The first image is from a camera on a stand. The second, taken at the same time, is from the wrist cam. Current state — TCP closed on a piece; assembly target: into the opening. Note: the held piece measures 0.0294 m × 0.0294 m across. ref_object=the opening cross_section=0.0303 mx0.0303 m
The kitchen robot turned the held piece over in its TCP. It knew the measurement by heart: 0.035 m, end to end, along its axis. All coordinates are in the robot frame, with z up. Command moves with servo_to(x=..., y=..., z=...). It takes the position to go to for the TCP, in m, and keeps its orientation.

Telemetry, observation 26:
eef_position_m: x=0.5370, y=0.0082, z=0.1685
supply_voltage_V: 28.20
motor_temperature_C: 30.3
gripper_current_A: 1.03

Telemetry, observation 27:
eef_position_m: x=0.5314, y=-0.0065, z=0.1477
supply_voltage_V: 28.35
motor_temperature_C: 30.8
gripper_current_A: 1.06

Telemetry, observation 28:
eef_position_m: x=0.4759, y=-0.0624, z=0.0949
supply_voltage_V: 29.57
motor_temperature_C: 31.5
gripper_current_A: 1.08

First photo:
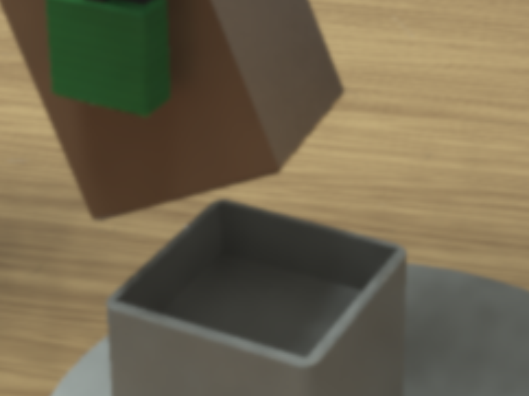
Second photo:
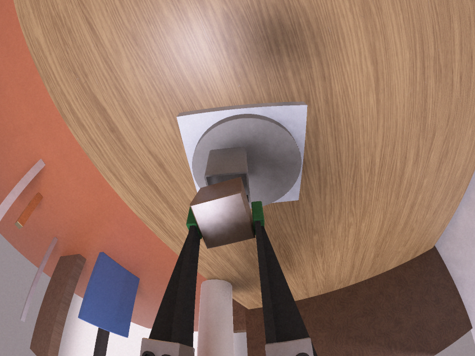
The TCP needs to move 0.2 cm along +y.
servo_to(x=0.4759, y=-0.0604, z=0.0949)
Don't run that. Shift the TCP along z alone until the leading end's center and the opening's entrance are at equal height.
servo_to(x=0.4759, y=-0.0624, z=0.0770)
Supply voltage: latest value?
29.57 V
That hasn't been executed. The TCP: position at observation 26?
x=0.5370, y=0.0082, z=0.1685
